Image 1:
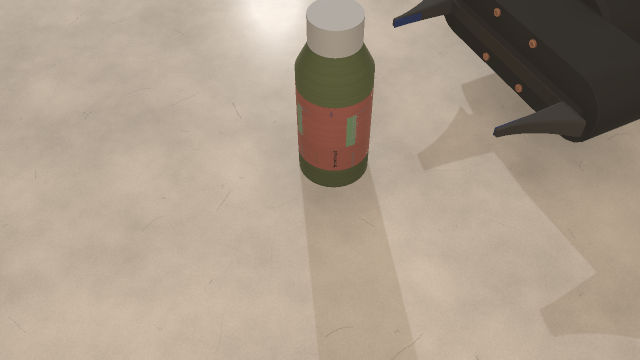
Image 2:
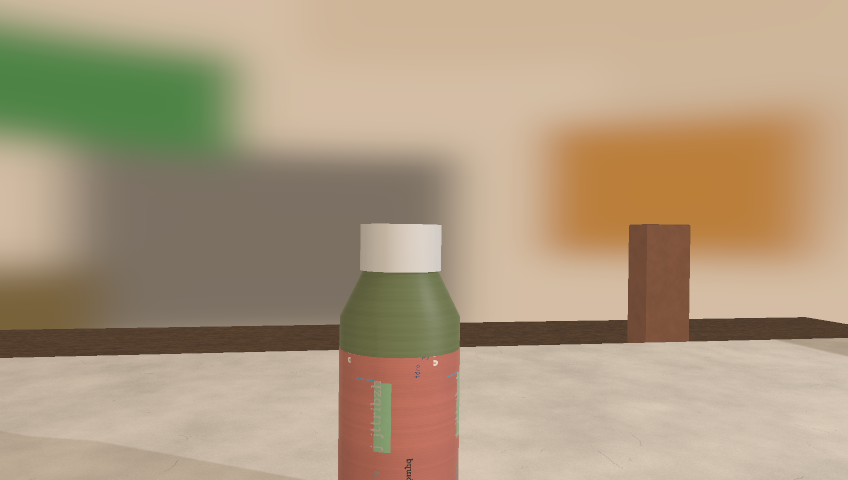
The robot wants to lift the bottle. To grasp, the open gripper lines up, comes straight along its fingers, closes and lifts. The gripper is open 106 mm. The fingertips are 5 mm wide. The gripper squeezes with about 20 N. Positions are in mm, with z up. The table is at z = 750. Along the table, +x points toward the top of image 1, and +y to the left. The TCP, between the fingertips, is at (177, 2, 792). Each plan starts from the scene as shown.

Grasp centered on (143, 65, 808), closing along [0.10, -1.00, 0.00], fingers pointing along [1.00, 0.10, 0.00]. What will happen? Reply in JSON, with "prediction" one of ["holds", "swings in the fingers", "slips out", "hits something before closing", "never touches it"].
{"prediction": "holds"}

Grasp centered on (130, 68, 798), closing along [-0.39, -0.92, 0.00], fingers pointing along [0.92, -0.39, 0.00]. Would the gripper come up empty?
Yes.

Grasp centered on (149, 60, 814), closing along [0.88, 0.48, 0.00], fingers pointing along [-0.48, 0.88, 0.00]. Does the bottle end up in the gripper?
Yes
